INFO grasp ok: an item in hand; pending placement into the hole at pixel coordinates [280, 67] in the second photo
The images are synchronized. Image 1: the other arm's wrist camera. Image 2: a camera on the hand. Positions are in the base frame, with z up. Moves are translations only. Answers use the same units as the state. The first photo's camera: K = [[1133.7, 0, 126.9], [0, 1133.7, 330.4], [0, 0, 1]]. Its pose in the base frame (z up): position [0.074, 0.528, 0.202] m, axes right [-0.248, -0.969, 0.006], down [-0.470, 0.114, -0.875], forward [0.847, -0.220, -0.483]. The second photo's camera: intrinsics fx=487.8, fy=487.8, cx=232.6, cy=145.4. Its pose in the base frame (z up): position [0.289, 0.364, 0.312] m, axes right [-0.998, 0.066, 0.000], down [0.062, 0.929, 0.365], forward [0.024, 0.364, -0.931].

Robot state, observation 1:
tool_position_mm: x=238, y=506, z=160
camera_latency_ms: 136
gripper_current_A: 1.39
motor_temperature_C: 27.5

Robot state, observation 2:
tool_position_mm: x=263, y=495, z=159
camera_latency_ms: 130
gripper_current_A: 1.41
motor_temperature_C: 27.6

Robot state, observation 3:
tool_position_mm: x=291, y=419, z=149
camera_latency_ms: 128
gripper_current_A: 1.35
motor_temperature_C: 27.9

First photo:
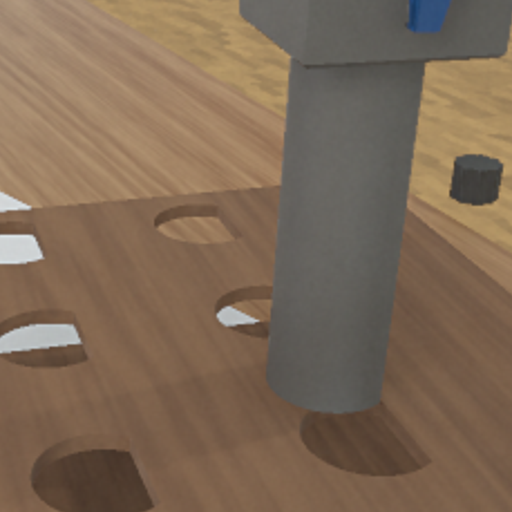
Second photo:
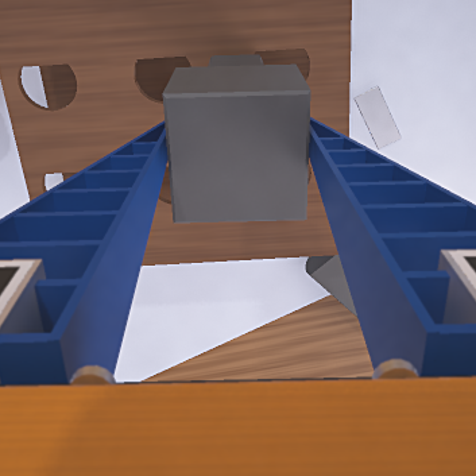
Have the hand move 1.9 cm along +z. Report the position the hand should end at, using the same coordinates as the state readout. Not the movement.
x=291, y=419, z=168

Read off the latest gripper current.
1.35 A

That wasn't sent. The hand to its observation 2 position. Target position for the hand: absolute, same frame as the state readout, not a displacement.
x=263, y=495, z=159

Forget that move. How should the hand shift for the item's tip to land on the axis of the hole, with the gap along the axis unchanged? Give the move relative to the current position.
x=-23, y=0, z=0
